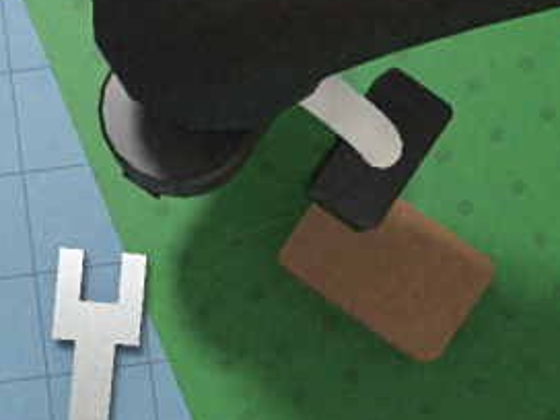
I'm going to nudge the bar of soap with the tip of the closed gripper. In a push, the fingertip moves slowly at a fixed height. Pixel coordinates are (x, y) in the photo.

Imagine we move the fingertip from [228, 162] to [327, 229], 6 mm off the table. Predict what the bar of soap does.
It slides along with almost no turn.

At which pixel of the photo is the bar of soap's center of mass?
[384, 265]

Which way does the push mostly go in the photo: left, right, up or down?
right
